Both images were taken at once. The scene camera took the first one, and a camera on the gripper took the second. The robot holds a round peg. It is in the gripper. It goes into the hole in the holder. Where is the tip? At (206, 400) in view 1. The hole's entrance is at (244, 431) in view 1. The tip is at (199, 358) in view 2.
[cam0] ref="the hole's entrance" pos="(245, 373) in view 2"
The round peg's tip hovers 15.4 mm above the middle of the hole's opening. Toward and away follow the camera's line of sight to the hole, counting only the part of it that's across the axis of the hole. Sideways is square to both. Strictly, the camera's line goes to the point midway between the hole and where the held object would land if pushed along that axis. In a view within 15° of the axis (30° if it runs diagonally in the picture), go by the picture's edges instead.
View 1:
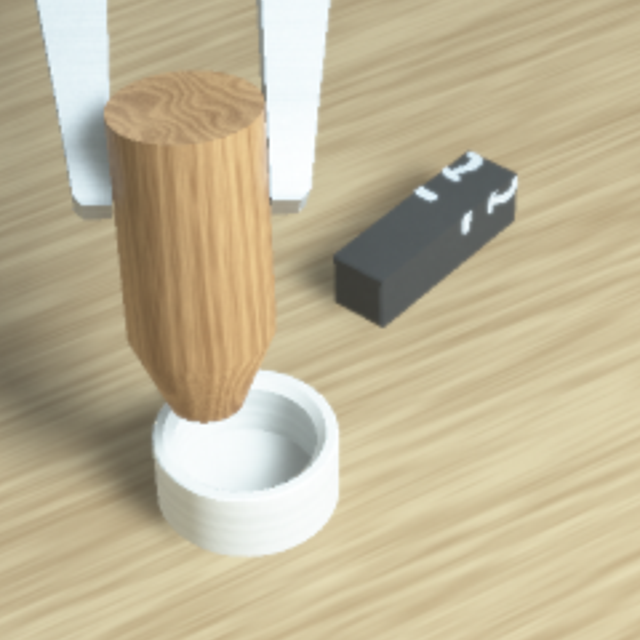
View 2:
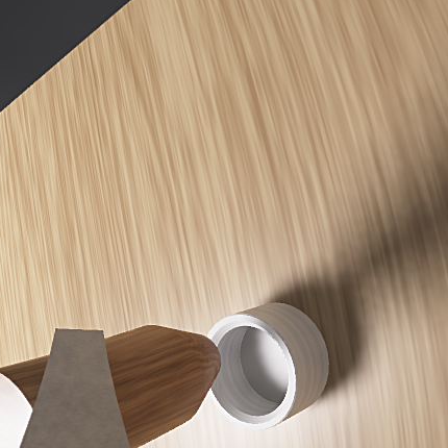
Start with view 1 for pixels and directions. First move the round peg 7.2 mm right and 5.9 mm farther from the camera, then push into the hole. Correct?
Not yet. Tilt the round peg's back end 8.3° closer to the camera, pivoting on its tip. Then make that move, and slide it straight in.
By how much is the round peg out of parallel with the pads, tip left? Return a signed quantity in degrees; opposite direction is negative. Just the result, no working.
-3.7
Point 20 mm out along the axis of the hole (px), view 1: (240, 361)
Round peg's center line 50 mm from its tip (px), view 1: (189, 183)
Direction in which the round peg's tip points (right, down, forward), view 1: [0.09, 0.84, 0.54]
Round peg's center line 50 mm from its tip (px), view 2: (63, 414)
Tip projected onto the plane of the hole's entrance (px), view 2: (235, 345)
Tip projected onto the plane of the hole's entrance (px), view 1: (211, 454)
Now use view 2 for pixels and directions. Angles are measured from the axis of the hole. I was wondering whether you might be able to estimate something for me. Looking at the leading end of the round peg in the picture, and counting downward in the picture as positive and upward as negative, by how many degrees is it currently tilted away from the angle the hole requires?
-5.2°
